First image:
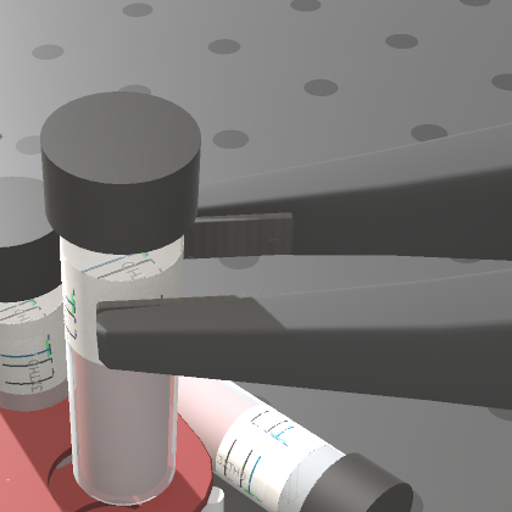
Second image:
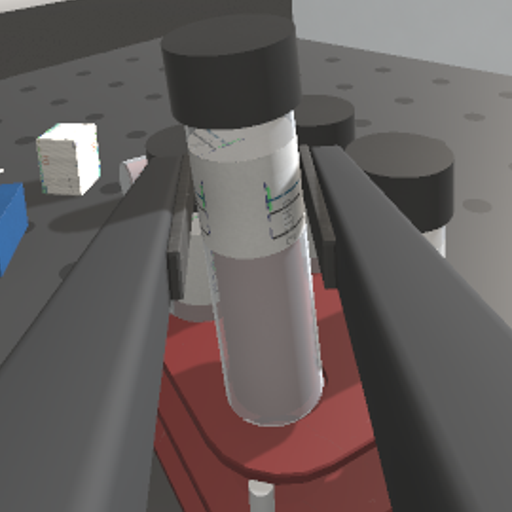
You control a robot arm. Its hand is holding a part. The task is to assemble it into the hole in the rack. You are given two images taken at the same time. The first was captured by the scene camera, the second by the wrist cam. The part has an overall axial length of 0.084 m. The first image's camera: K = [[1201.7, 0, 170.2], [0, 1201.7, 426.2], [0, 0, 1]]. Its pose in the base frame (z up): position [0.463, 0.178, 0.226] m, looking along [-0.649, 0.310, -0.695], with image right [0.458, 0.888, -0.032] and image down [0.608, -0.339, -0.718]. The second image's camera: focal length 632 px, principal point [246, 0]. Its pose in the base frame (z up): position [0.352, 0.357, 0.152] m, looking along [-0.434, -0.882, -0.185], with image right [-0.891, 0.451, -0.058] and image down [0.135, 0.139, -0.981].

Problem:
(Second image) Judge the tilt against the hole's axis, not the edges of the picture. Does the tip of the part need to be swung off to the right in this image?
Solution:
No.
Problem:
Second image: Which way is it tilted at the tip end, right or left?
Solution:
right
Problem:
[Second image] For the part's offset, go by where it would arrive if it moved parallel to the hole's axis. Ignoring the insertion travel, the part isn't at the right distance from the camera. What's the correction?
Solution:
Move it farther from the camera.
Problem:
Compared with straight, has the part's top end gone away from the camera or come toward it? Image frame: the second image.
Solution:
Toward
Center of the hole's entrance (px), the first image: [103, 476]
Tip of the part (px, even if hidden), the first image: [124, 468]
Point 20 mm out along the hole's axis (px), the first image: [96, 410]
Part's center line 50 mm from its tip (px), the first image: [122, 293]
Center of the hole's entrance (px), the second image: [275, 381]
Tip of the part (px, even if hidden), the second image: [274, 386]
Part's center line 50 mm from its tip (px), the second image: [248, 189]
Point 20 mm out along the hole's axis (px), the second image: [271, 305]
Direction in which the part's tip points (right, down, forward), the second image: [0.12, 0.96, 0.24]
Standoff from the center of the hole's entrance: 3 mm
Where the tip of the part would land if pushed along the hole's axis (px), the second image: [275, 397]
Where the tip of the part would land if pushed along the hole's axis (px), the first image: [124, 477]
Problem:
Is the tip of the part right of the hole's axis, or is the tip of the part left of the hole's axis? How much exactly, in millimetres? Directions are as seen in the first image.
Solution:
Right, 5 mm
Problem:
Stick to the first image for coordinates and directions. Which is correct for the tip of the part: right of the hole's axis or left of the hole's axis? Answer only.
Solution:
Right
